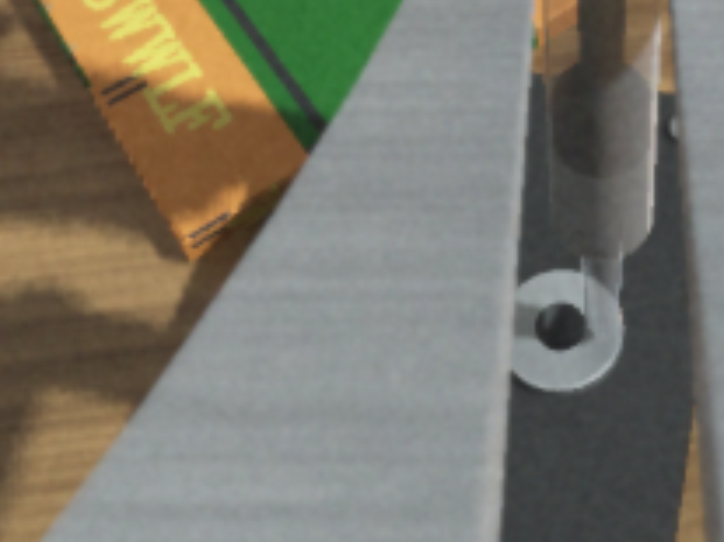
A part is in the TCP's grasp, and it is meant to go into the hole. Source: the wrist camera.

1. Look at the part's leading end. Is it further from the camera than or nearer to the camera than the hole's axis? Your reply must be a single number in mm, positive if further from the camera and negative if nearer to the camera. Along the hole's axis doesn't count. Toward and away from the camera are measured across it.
-1.0
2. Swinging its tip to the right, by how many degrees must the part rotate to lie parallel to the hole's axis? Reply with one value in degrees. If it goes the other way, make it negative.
1
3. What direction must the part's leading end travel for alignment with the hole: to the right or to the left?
left
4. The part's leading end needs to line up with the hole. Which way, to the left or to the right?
left
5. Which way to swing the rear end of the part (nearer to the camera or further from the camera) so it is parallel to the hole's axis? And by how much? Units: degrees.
1 degree nearer
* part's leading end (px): (601, 319)
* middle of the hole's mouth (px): (560, 326)
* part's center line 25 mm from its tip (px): (601, 196)
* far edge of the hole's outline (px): (559, 302)
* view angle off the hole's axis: 27 degrees
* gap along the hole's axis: 3.1 mm
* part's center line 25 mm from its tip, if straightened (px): (599, 200)
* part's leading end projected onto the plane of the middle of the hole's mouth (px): (601, 333)
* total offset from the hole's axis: 4.8 mm
